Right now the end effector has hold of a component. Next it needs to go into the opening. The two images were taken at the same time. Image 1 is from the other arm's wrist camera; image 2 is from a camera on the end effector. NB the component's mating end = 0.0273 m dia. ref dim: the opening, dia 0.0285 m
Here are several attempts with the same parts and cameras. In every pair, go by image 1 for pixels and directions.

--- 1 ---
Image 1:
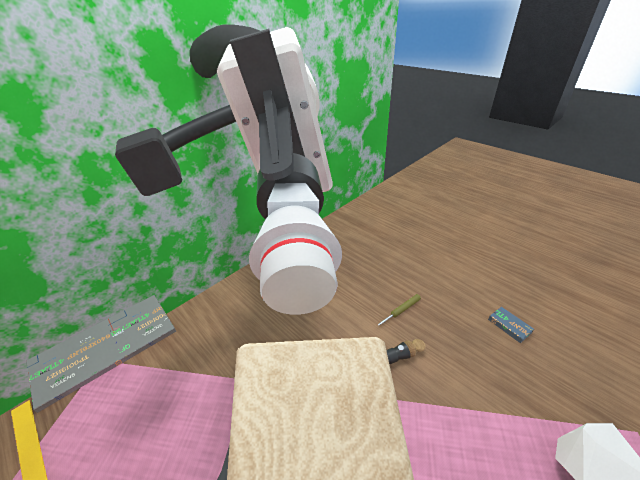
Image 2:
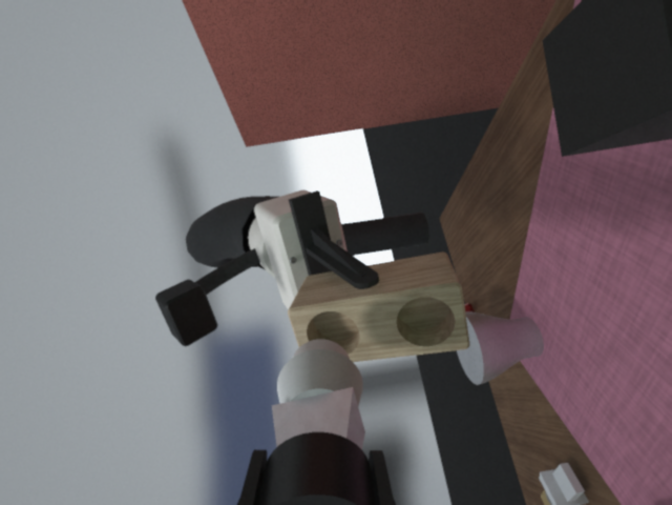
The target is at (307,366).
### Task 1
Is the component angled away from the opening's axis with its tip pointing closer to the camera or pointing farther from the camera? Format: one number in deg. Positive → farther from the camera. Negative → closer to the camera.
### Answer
-10.5
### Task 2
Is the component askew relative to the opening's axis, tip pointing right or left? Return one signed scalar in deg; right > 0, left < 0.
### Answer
2.2
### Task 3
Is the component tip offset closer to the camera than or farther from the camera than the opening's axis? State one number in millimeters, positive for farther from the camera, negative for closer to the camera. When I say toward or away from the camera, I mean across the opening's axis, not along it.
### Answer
-1.5
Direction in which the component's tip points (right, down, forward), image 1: [0.12, 0.65, -0.75]
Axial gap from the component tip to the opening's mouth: 25.1 mm

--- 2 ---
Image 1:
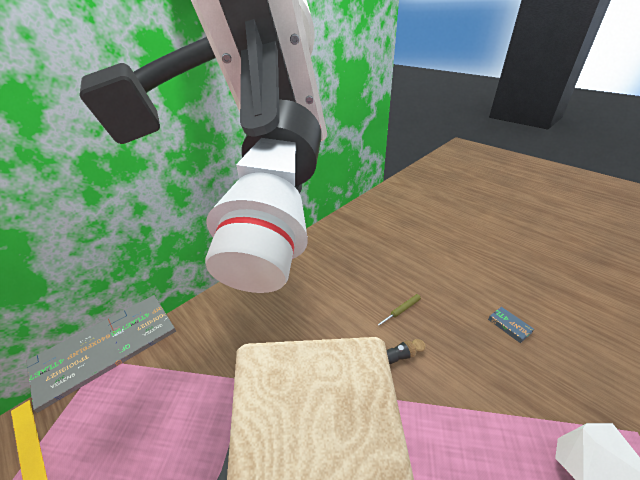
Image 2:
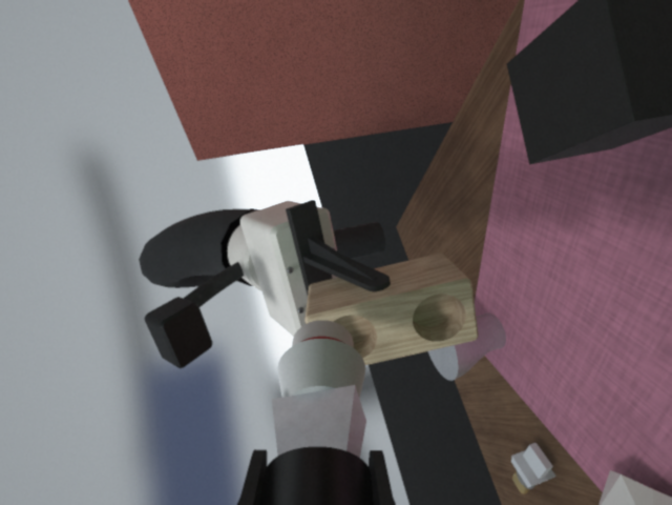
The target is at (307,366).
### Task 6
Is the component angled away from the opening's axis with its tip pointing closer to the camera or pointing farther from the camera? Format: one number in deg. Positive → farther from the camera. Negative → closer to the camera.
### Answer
4.2
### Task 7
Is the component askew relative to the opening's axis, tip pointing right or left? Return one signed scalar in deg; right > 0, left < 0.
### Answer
-11.1
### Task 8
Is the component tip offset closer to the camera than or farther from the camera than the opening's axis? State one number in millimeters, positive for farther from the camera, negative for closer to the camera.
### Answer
-9.9
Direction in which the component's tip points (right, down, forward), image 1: [-0.12, 0.80, -0.58]
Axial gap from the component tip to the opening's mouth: 27.0 mm

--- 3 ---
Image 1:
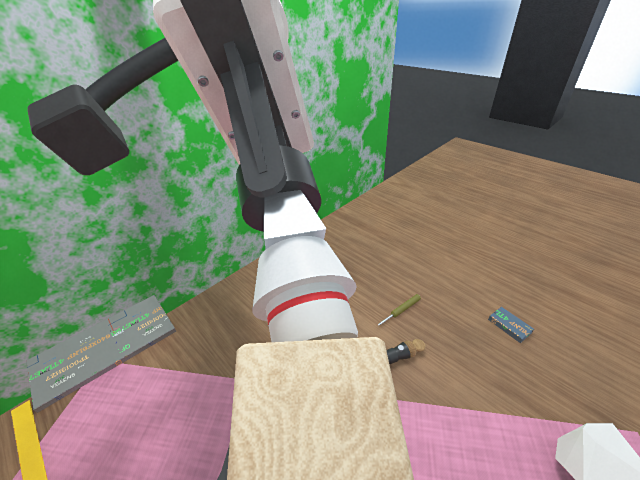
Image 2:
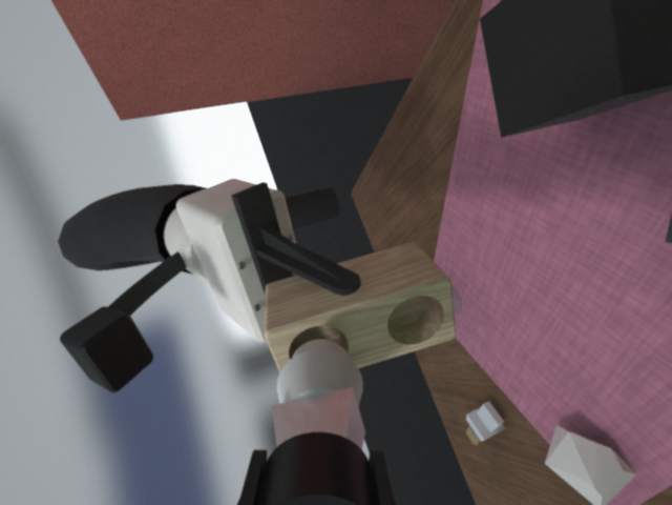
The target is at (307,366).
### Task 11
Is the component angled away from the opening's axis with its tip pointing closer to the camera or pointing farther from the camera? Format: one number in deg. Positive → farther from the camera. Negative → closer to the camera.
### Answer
7.0
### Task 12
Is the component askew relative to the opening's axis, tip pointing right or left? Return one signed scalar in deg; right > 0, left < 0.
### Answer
9.8
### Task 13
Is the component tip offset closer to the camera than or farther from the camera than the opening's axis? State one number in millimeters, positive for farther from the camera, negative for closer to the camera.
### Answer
-0.5
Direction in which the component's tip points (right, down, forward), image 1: [0.25, 0.82, -0.51]
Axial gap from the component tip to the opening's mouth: 5.1 mm

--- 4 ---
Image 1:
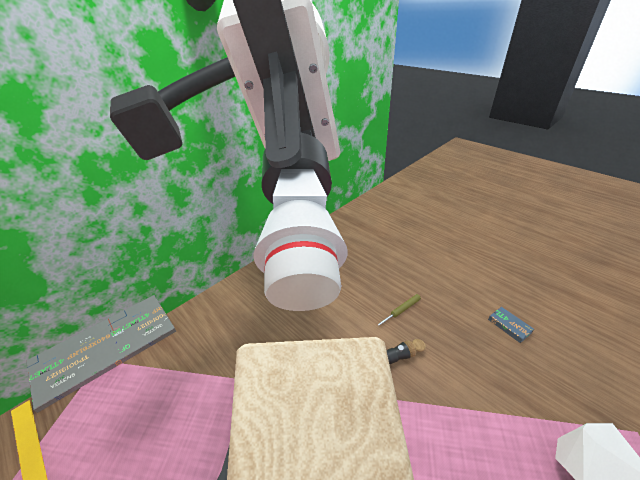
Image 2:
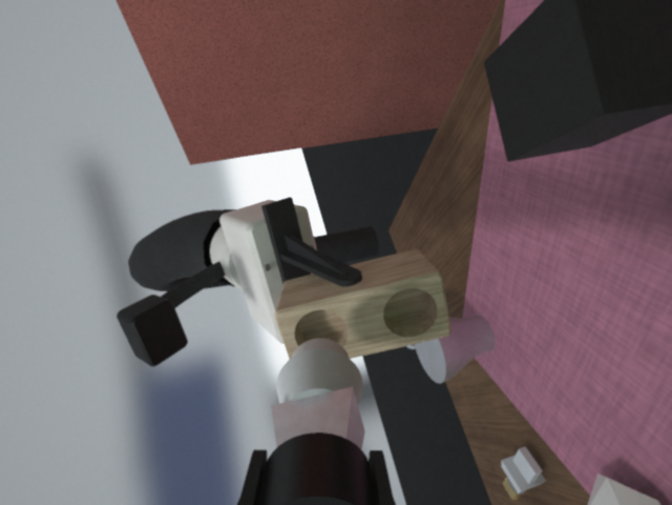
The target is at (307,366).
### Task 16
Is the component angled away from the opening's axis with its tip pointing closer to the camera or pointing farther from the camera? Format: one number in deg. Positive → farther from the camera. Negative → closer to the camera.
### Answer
-0.2
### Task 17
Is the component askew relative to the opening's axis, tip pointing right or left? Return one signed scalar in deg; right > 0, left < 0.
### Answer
0.0
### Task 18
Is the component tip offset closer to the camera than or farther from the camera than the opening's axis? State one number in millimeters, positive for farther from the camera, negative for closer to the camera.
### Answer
-0.1
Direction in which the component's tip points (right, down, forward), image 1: [0.08, 0.77, -0.63]
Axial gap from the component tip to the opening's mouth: 24.9 mm

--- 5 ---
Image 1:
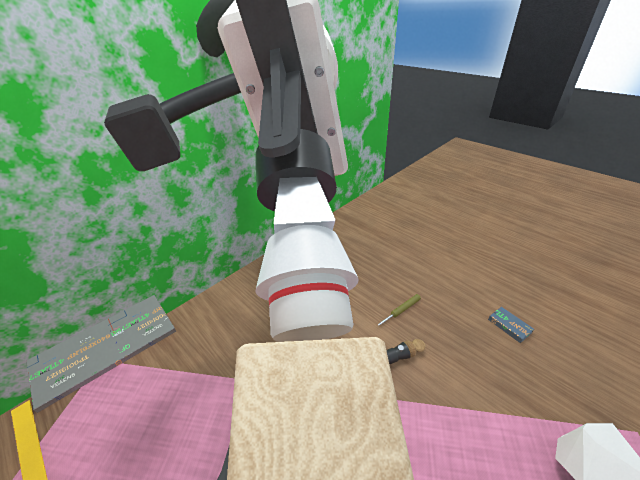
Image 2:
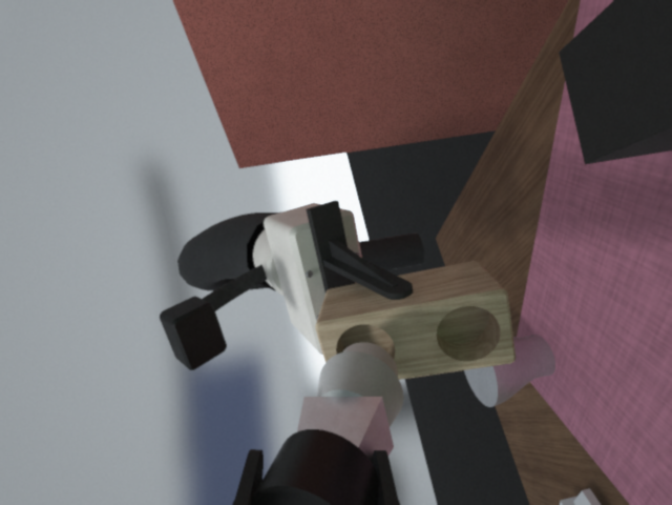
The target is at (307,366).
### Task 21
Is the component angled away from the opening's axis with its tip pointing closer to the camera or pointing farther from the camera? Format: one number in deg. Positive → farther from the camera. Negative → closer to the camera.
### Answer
11.9
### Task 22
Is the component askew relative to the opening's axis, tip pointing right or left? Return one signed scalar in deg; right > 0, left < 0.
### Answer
2.2
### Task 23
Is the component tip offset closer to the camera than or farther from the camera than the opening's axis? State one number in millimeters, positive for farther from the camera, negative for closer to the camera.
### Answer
1.2
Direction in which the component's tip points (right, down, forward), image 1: [0.12, 0.89, -0.45]
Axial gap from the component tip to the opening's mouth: 10.3 mm
